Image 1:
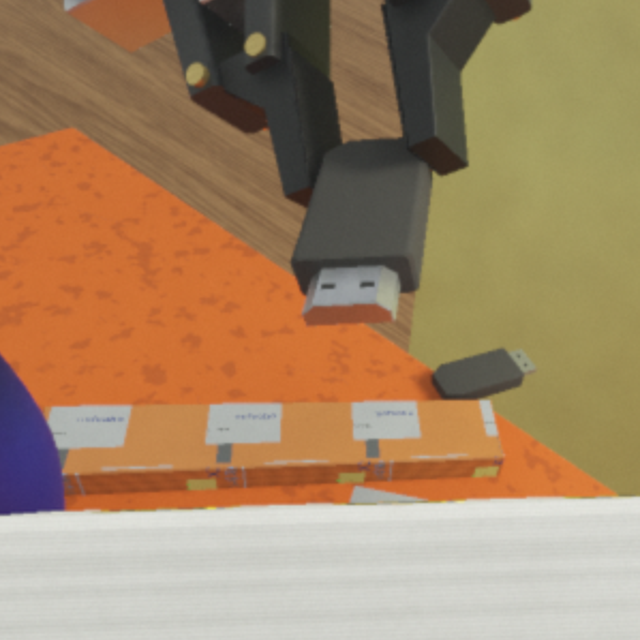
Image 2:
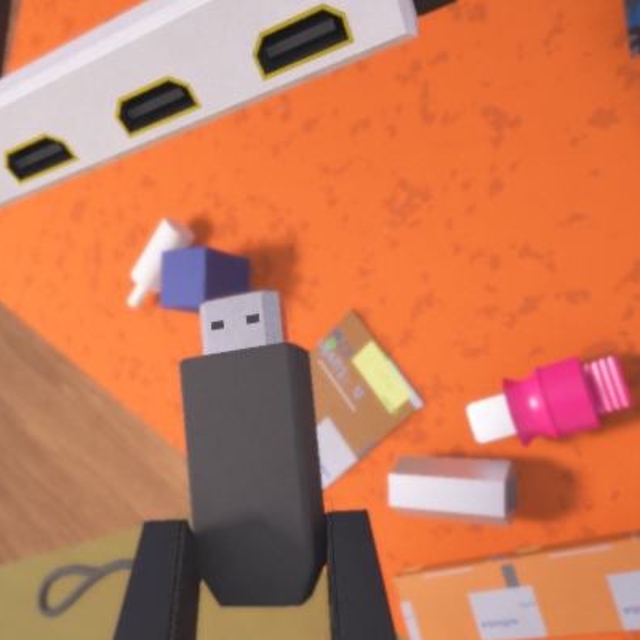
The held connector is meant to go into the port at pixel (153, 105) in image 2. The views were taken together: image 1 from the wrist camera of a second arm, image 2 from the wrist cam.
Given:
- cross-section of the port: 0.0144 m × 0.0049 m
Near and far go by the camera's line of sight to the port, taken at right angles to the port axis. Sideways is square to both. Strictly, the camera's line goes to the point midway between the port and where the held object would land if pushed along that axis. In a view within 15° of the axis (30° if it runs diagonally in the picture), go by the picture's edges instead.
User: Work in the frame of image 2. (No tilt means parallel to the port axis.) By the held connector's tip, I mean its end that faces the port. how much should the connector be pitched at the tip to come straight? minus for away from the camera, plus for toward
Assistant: -24°
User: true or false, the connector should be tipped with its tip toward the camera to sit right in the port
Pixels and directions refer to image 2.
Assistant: false
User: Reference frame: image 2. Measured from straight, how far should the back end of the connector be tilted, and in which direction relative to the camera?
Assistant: 24°, toward the camera
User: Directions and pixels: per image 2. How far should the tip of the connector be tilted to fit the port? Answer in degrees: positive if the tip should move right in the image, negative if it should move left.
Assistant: +26°
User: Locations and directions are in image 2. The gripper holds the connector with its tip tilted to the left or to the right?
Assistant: The tip is tilted to the left.
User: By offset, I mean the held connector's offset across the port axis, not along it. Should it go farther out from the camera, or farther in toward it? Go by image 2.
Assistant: Farther in toward the camera, 4.4 mm.
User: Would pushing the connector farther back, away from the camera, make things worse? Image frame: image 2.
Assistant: Yes
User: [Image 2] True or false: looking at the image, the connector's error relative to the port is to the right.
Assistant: True
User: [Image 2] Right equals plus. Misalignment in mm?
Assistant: 23.9 mm
